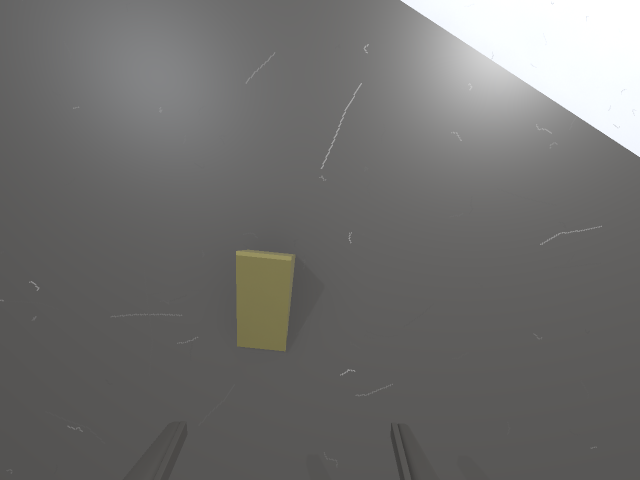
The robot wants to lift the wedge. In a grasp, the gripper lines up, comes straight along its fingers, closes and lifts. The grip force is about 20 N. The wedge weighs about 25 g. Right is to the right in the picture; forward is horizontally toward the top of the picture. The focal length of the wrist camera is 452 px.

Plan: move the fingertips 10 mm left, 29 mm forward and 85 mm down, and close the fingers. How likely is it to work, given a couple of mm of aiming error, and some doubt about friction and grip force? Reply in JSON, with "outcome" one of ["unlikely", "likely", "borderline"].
{"outcome": "likely"}
